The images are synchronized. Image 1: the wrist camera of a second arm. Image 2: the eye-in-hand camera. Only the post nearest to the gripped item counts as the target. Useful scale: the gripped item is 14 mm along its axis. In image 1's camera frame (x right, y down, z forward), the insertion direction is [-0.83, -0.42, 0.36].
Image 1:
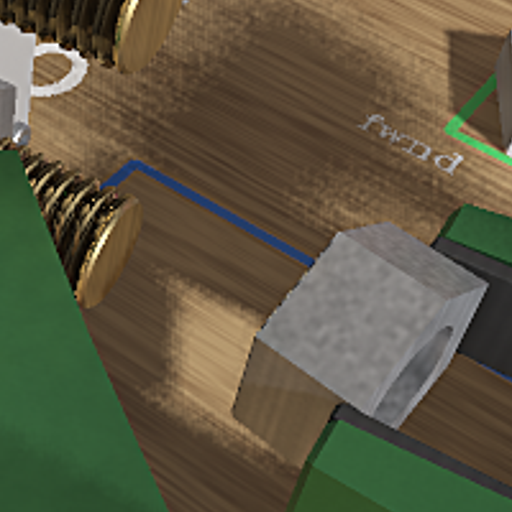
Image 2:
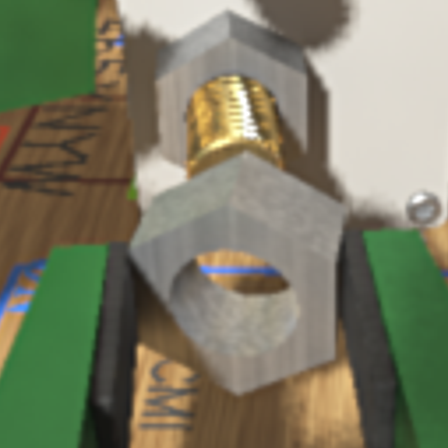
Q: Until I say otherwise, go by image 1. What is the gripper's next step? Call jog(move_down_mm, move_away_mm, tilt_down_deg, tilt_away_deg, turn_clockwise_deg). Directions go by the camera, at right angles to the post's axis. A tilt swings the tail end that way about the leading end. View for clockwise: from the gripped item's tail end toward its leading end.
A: jog(3.6, 1.9, -9, 8, 0)
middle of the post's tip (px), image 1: (114, 255)
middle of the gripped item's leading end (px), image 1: (308, 316)
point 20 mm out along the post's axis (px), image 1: (260, 327)
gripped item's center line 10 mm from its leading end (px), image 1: (380, 366)
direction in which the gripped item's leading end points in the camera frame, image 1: [-0.70, -0.54, 0.47]
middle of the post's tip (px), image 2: (236, 183)
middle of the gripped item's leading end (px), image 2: (251, 247)
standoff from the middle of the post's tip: 24.6 mm
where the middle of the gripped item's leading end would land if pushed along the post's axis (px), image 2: (244, 161)
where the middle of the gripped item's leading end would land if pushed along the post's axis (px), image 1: (123, 228)
